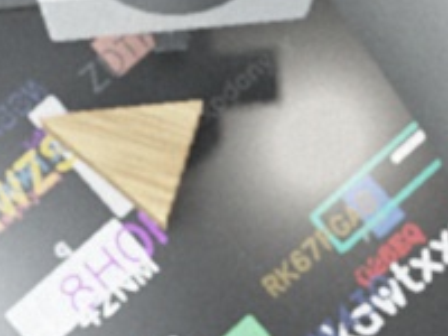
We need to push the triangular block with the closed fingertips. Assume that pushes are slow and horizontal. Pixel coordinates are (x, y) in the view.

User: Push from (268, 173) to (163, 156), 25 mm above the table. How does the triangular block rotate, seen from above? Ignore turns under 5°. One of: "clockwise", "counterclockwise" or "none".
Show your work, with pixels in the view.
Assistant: In the view, it goes mostly left.
The center of mass is at (135, 153). Projected to the push's height, it's at (134, 149).
The push's line passes through the center of mass.
Pushing left, through the center of mass, slides it with almost no turn.
Answer: none
